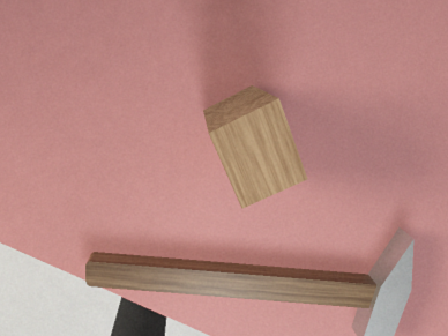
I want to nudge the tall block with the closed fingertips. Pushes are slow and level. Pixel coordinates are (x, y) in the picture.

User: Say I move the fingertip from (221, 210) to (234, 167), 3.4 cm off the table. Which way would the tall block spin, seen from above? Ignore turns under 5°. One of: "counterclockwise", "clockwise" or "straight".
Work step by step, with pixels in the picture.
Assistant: In the picture, it goes mostly up.
The center of mass is at (247, 139).
The push's line passes through the center of mass.
Pushing up, through the center of mass, slides it with almost no turn.
Answer: straight
